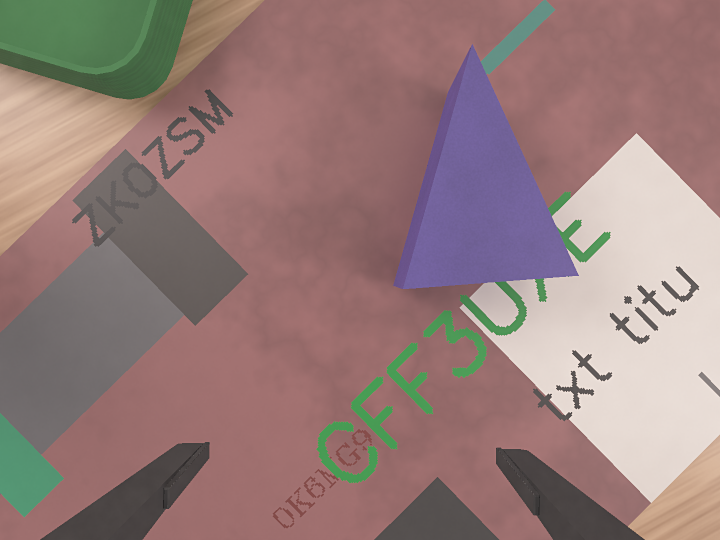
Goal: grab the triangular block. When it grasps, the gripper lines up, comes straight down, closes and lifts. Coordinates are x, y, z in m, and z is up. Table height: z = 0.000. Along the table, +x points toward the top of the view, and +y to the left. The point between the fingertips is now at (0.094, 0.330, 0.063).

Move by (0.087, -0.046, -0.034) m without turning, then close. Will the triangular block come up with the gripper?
Yes

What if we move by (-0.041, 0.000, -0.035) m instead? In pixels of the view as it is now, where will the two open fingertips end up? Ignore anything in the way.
(245, 518) and (462, 522)

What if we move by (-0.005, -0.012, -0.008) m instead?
(259, 456) and (525, 461)

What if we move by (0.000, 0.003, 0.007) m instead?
(186, 462) and (492, 468)

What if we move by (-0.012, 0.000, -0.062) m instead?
(264, 411) and (444, 415)
